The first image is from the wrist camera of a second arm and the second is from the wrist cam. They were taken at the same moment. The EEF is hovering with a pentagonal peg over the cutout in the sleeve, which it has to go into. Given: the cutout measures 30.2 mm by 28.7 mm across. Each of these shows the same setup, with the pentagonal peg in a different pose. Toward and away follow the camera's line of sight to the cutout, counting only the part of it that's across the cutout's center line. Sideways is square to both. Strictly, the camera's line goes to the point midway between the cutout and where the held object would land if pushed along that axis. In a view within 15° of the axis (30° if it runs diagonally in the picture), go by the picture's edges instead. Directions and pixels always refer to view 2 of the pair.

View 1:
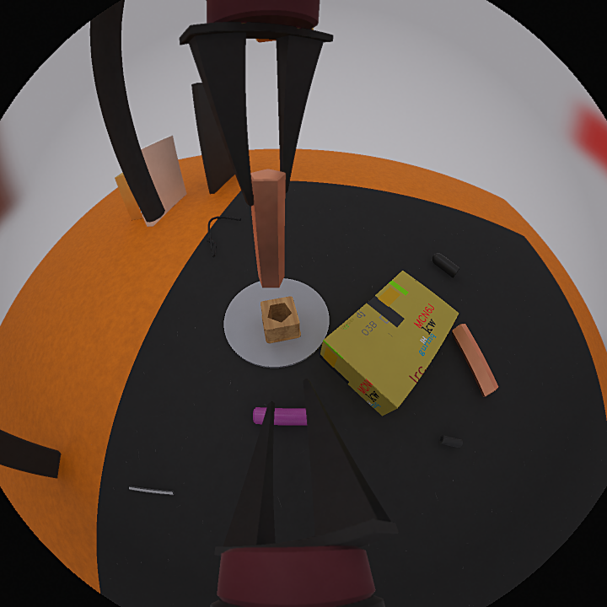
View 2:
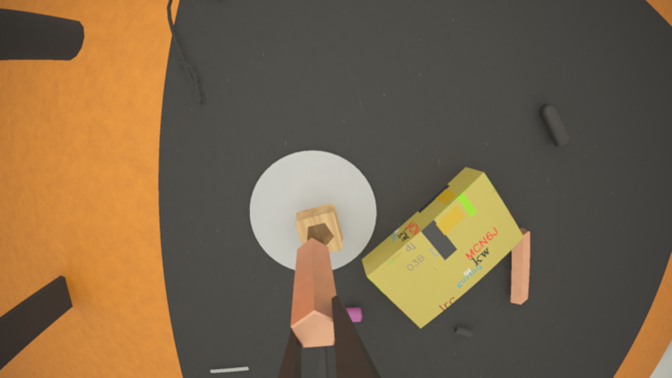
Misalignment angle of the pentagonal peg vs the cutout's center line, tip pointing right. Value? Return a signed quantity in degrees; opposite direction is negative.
-3
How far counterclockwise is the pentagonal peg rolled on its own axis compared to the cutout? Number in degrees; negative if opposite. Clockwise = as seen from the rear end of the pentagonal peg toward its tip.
25

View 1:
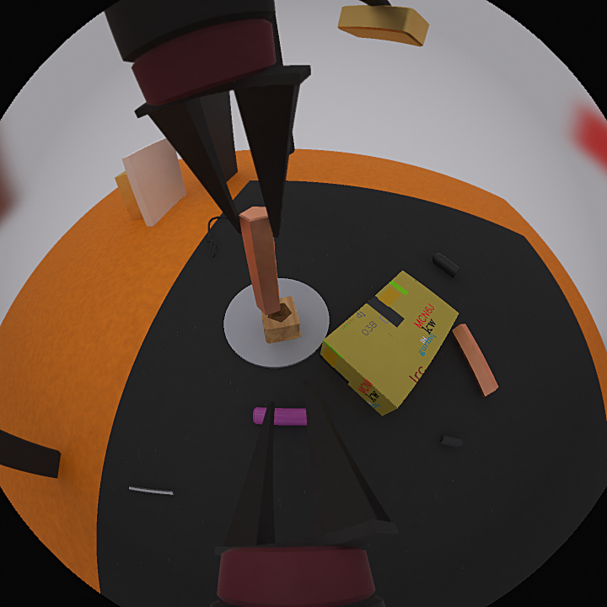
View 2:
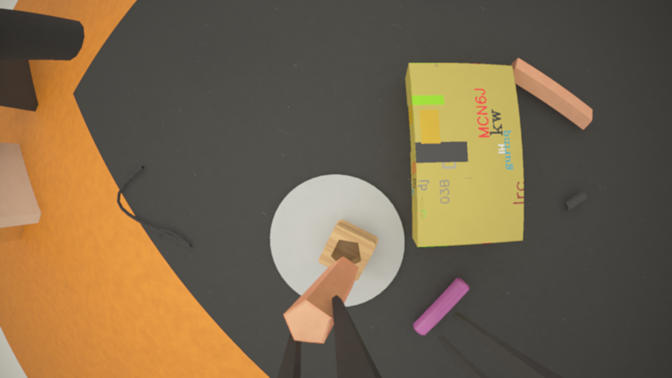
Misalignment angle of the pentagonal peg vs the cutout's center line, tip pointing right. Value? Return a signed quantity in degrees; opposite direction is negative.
4
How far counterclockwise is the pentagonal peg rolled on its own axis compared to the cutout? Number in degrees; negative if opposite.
-26

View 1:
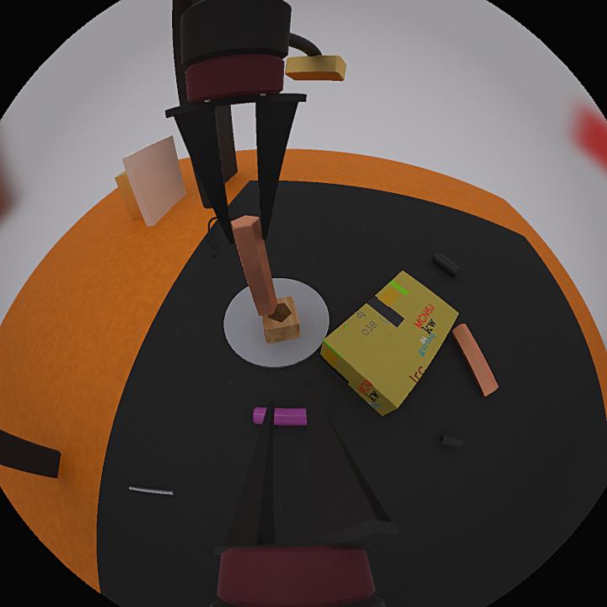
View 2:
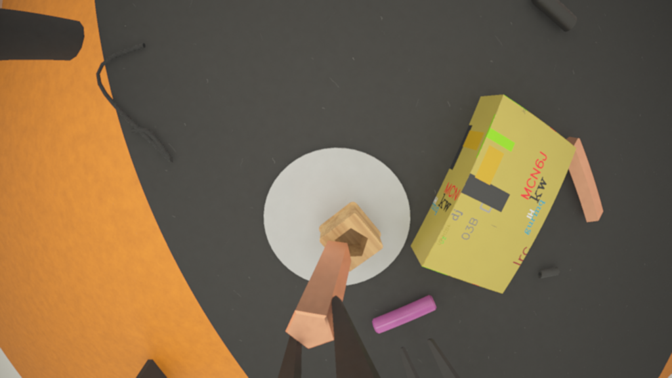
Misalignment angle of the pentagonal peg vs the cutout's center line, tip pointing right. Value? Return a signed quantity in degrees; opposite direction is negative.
7
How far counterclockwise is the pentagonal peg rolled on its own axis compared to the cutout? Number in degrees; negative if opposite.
28

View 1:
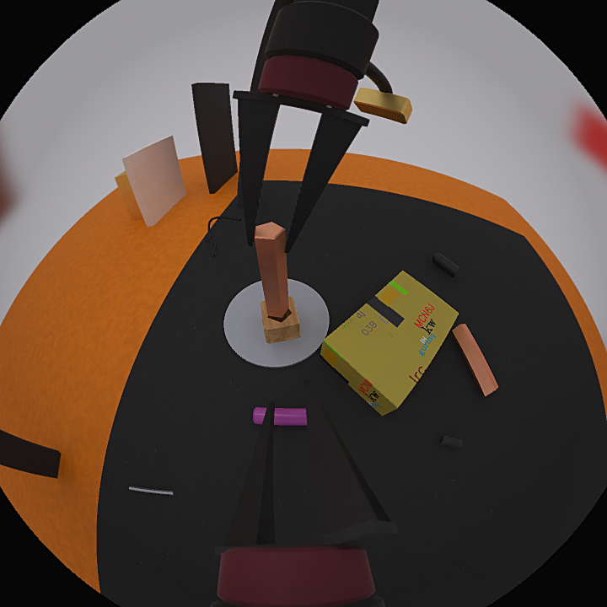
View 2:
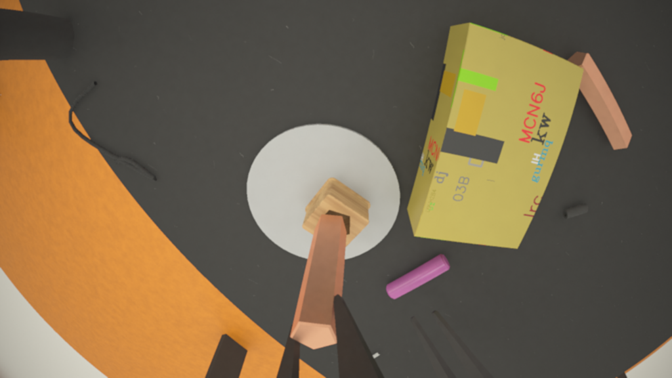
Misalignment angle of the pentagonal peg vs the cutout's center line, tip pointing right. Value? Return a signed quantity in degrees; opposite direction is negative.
0
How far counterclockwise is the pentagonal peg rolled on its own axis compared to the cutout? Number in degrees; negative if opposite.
14
